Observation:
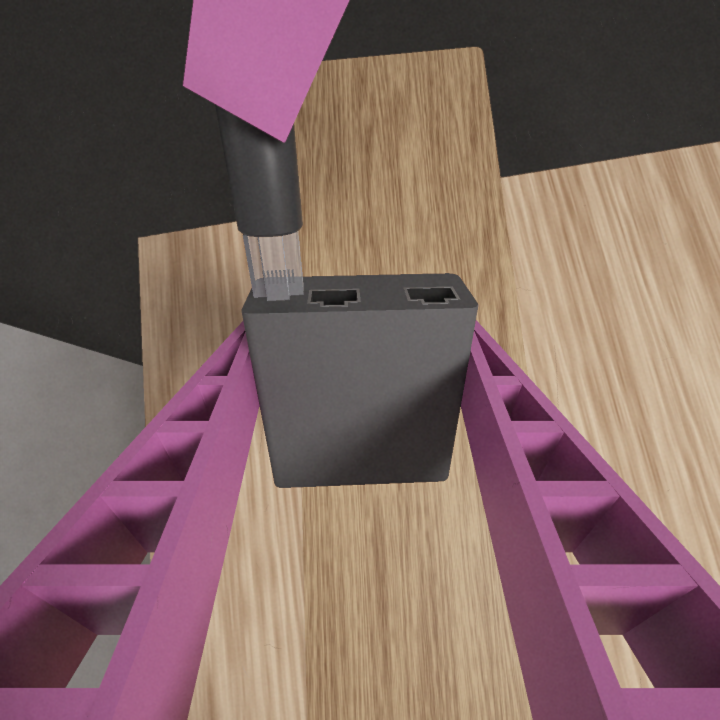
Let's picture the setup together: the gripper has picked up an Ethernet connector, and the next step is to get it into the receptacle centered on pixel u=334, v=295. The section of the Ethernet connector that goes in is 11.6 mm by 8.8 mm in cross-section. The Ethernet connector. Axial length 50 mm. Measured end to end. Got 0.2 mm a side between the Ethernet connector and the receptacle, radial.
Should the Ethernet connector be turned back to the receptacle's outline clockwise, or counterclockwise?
clockwise

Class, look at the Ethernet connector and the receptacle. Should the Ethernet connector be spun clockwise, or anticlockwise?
clockwise

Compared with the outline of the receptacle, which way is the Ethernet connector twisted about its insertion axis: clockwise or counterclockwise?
It's twisted counterclockwise.

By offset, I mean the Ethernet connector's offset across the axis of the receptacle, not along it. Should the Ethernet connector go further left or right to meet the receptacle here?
right

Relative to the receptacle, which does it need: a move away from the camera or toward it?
away
